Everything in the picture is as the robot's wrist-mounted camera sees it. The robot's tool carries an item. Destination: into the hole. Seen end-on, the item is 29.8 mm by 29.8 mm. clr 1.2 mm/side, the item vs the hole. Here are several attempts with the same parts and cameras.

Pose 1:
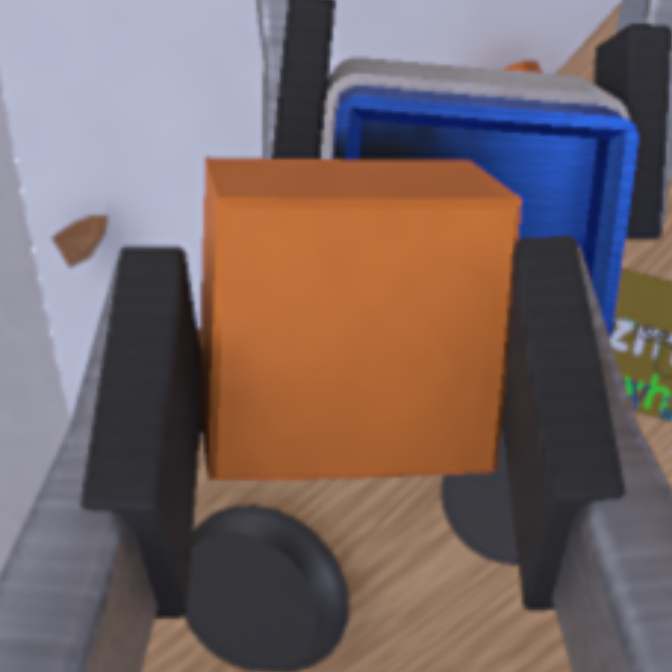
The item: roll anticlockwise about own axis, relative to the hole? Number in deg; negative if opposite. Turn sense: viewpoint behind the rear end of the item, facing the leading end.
3
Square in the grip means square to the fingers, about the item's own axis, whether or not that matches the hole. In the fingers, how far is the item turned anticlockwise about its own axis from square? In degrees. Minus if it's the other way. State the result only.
-4
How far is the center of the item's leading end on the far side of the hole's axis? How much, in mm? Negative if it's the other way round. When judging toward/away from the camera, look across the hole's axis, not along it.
-4.6

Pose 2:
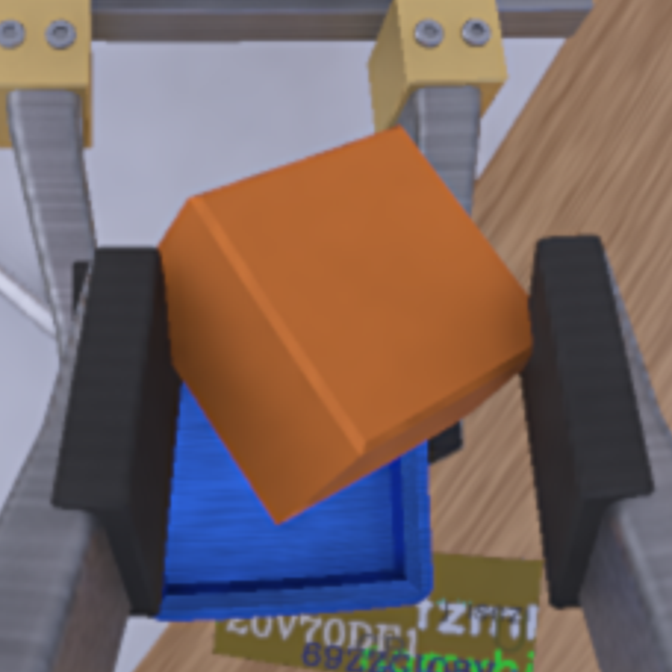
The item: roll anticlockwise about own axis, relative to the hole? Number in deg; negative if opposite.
25
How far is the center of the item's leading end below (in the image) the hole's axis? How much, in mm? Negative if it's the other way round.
-16.8

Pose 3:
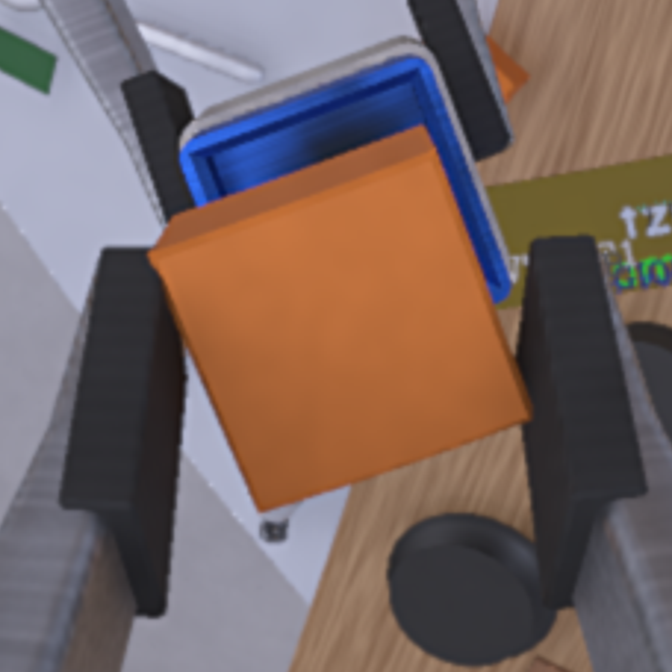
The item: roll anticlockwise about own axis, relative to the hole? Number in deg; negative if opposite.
0
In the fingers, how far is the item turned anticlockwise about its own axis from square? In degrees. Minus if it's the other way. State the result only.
19
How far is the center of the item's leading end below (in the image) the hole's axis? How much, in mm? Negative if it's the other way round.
-0.6

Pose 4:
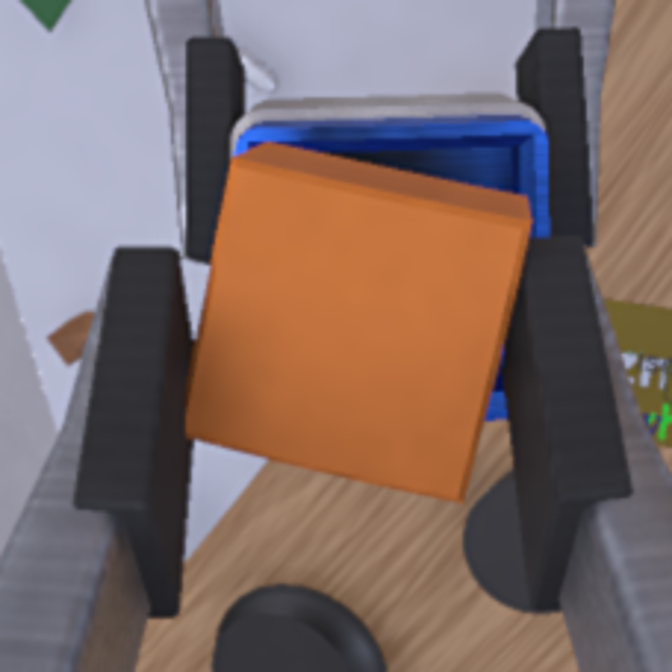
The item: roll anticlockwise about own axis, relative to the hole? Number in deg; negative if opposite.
-13
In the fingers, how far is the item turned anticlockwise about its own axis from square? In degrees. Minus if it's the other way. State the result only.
-13
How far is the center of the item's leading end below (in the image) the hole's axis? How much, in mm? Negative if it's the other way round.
-1.1

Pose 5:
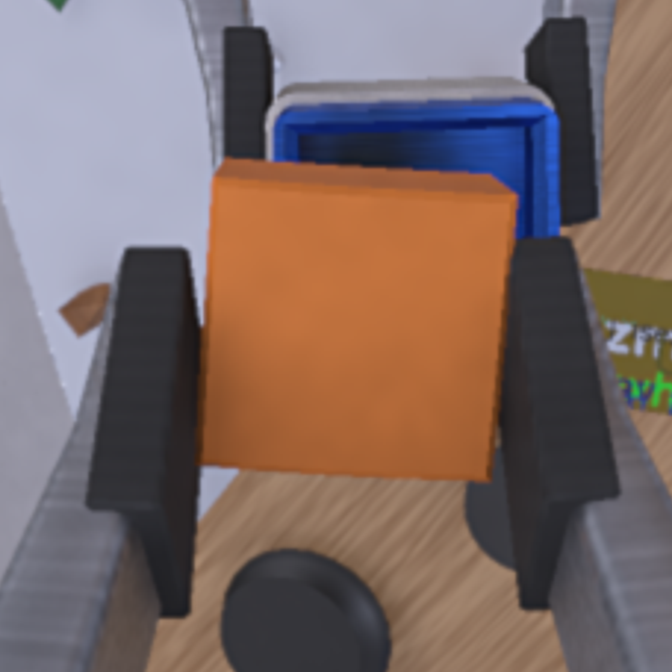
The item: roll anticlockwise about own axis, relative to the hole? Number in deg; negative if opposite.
-5
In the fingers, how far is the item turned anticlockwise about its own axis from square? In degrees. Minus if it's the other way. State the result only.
-5
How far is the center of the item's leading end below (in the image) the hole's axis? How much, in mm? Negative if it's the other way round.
-0.7

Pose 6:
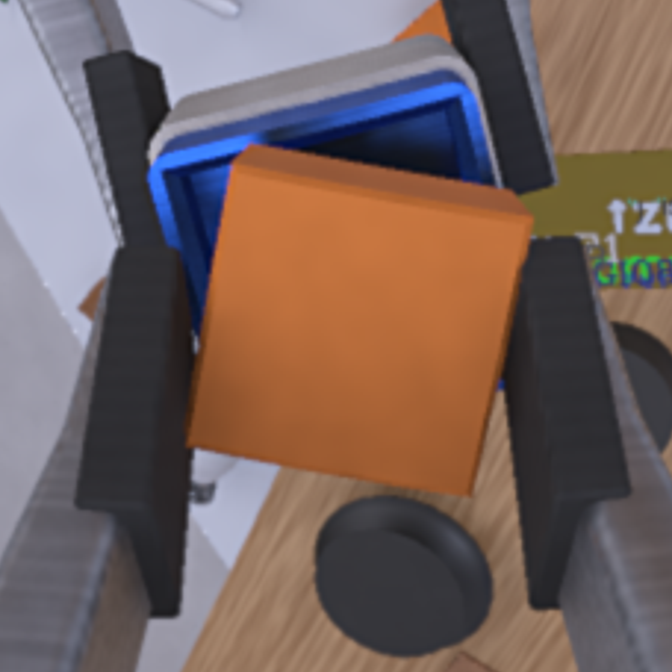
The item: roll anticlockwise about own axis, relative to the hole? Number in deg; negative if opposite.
-25
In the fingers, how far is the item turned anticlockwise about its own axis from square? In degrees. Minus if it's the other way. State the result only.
-12
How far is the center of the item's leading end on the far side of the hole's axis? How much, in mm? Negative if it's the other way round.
0.7

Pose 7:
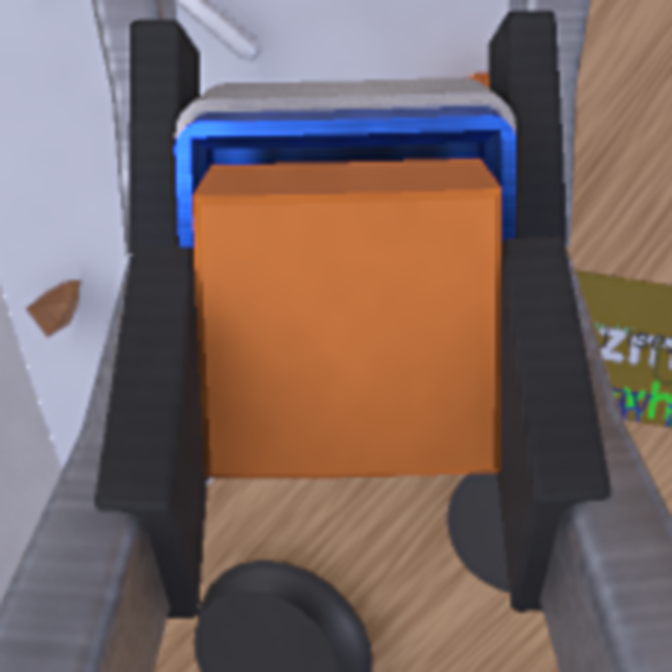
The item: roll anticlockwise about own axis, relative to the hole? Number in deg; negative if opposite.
0
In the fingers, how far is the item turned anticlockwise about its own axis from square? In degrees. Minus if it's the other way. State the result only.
0
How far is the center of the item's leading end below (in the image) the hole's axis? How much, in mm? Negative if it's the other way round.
0.0

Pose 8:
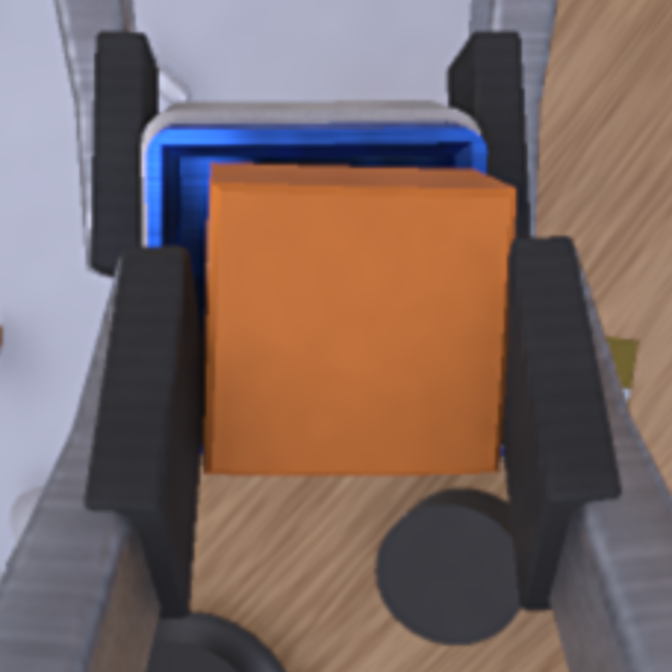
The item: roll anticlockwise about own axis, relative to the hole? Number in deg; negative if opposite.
-2
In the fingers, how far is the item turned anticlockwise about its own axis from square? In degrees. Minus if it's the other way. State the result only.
-4
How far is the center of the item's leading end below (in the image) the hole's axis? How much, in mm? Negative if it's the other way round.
-0.4
